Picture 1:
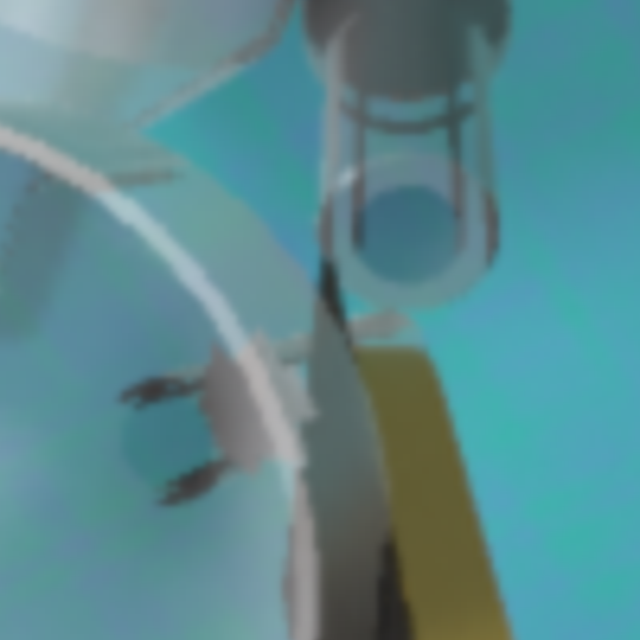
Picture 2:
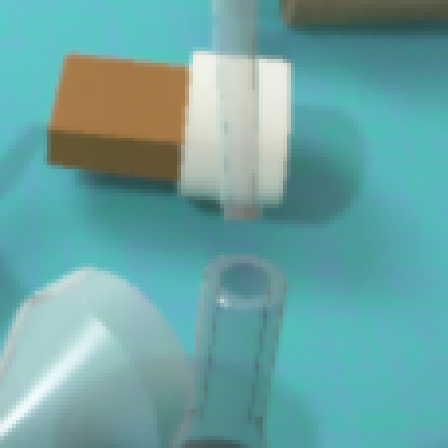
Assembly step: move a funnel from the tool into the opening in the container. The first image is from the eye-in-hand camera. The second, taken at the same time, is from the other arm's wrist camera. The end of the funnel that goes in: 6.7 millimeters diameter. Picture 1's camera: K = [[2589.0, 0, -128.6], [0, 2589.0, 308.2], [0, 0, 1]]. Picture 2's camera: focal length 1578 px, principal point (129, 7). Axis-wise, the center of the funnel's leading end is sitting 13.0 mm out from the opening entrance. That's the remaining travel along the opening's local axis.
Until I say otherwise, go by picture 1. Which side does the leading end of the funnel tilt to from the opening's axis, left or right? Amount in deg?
Right, 16°
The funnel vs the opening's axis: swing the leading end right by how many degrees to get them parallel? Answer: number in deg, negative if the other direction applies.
-16
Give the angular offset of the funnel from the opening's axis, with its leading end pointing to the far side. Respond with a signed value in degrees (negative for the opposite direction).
22
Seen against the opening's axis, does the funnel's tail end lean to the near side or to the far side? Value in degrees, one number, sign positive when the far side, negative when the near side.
-22
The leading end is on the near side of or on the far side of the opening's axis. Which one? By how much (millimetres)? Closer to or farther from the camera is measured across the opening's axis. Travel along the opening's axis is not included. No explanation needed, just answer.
Far side, 1.9 mm
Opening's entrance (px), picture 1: (408, 235)
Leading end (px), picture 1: (387, 350)
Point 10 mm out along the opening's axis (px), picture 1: (408, 303)
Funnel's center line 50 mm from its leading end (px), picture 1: (92, 470)
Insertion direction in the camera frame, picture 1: [0.18, -0.47, 0.86]
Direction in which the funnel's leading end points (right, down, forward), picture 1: [0.46, -0.10, 0.88]
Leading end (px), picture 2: (242, 216)
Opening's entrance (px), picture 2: (245, 280)
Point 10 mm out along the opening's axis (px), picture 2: (253, 228)
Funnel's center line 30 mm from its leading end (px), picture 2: (235, 11)
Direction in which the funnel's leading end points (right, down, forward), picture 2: [0.04, 1.00, 0.09]
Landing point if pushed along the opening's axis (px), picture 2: (232, 284)
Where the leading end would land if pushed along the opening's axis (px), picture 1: (388, 260)
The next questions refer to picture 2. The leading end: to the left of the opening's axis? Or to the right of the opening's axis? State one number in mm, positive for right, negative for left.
-1.8
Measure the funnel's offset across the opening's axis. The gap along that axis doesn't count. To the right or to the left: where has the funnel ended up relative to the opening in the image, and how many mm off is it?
To the left, 1.8 mm
